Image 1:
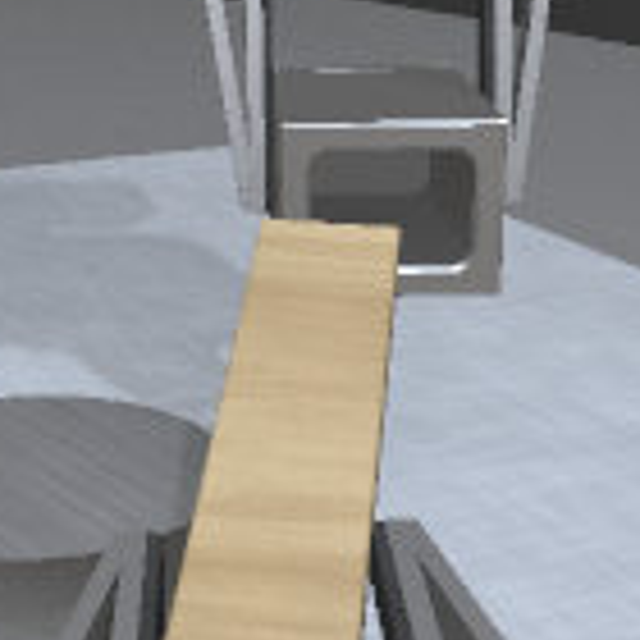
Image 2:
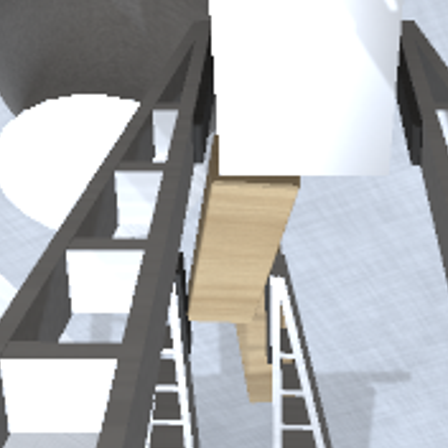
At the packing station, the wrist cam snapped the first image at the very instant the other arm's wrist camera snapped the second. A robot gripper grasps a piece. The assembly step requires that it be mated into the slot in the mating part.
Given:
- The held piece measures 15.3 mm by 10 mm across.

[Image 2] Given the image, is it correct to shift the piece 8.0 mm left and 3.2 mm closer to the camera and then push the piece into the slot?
No. That move goes the wrong way. Tilt the piece's back end 8° right and 17° closer to the camera, pivoting on its leading end. Shift the piece 8.0 mm right and 3.2 mm closer to the camera. Then slide it straight in.
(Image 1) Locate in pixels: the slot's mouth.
(392, 211)
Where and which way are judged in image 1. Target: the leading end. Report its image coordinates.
(329, 259)
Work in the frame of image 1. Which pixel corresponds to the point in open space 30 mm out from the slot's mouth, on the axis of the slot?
(423, 278)
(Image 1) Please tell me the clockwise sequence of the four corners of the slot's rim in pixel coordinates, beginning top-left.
(310, 154), (476, 151), (472, 267), (310, 270)
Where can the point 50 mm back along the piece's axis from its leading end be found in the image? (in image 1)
(281, 555)
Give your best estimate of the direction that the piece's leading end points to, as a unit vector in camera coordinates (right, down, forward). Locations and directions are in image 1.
[0.15, -0.59, 0.79]
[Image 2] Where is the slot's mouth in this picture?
(303, 130)
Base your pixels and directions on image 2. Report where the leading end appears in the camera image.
(256, 159)
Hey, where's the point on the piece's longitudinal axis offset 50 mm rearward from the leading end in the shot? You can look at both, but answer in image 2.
(229, 265)
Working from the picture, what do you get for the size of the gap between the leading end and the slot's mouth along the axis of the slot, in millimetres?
10.0 mm
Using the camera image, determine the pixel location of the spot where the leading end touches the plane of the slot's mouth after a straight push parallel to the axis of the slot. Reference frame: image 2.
(255, 117)
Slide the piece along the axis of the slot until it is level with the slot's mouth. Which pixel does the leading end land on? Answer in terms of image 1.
(323, 238)
